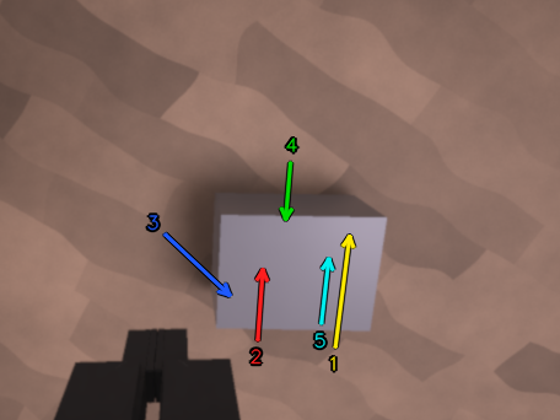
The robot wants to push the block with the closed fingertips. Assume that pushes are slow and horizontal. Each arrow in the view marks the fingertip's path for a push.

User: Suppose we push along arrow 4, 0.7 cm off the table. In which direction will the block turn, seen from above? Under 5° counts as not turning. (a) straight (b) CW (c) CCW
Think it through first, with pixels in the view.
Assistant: The push goes from [290, 162] to [285, 218].
In the view, it goes mostly down.
The center of mass is at [288, 258]. Projected to the push's height, it's at [282, 248].
The push's line passes through the center of mass.
Pushing down, through the center of mass, slides it with almost no turn.
Answer: a
